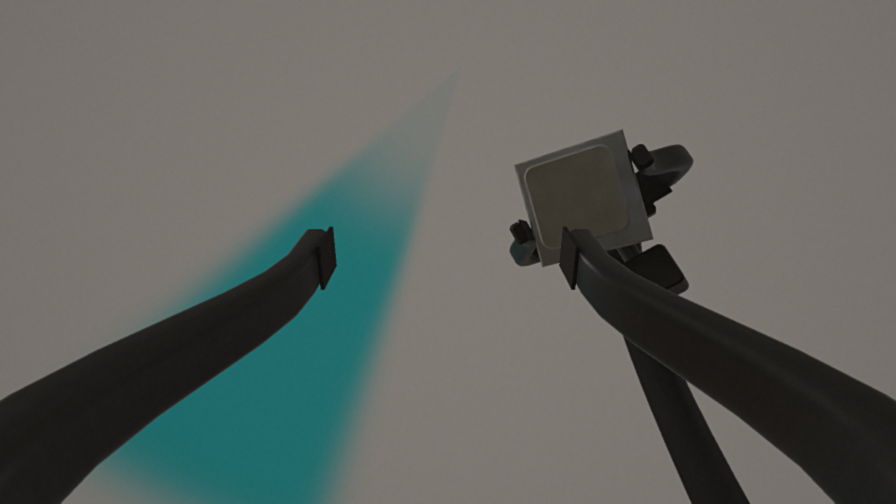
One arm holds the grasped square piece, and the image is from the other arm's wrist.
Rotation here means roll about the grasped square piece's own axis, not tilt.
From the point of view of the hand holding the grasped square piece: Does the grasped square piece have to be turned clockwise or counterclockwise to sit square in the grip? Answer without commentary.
Clockwise

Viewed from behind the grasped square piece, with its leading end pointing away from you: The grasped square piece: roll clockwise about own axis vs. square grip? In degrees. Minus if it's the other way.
-16

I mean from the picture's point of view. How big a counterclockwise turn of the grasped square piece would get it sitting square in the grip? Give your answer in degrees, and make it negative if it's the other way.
16

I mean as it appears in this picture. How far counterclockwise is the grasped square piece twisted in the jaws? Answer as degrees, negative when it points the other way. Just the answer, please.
-16
